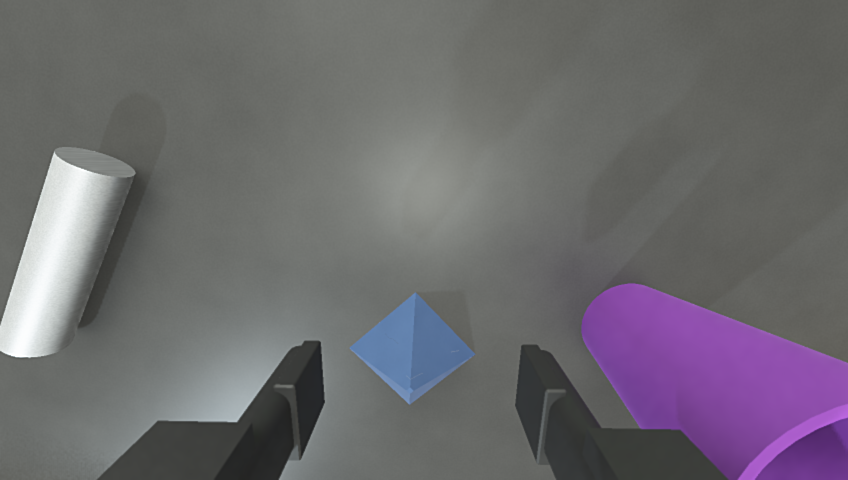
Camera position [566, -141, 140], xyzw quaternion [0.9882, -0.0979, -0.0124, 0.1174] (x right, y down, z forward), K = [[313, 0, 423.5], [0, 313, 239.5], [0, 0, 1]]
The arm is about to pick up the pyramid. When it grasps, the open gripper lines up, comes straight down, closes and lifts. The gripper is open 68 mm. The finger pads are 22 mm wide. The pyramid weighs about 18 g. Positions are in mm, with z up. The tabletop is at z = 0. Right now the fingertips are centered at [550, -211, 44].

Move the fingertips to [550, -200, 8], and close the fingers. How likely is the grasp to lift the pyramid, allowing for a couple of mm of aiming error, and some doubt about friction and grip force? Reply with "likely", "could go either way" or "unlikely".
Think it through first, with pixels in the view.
Open fingertips: [341, 301] and [491, 303]
Their height above the table: 8 mm
Way in: clear.
The fingers overlap it by 3 mm from their tips.
They meet a corner or a slope.
That's too steep for friction to hold.
Answer: unlikely

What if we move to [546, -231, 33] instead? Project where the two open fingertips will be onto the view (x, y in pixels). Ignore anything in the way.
[334, 400] and [504, 403]

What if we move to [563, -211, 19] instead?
[369, 329] and [529, 332]

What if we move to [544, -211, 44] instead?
[305, 375] and [498, 379]
